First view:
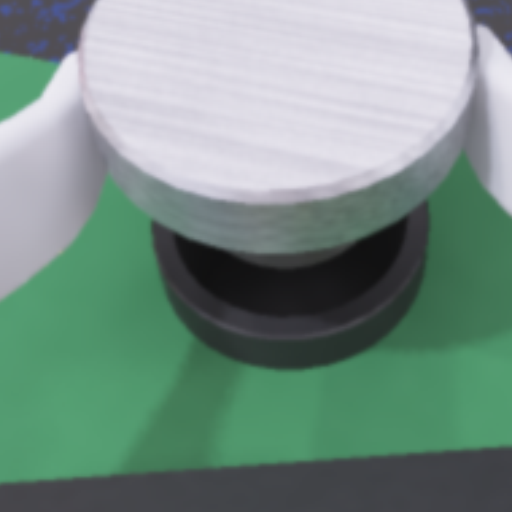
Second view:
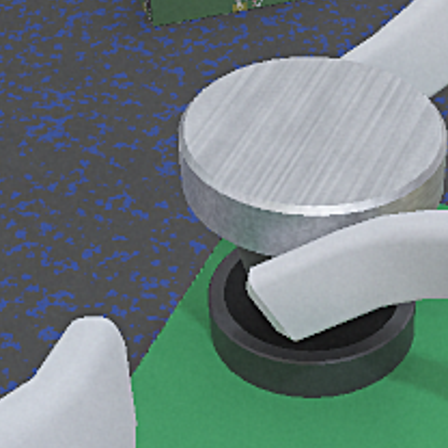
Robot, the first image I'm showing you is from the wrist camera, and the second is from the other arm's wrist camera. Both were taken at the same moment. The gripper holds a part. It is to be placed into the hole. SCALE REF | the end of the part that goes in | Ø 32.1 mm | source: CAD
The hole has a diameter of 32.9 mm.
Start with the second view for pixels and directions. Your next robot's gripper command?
It's lined up and straight, so guide it straight in.
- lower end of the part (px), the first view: x=287, y=189
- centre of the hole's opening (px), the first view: x=289, y=213
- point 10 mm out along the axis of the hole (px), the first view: x=286, y=169
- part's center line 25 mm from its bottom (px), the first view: x=279, y=63
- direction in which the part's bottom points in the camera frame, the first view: [0.03, 0.63, 0.78]
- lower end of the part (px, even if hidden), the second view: x=313, y=265
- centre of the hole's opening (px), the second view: x=312, y=289
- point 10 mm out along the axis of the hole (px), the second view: x=311, y=248
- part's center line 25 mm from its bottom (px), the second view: x=313, y=151
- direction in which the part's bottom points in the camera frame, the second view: [-0.05, 0.69, 0.73]
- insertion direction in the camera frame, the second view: [-0.04, 0.68, 0.73]
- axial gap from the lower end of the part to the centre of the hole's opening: 5.9 mm
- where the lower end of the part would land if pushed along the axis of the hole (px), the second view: x=314, y=290
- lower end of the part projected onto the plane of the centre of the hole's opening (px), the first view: x=289, y=215
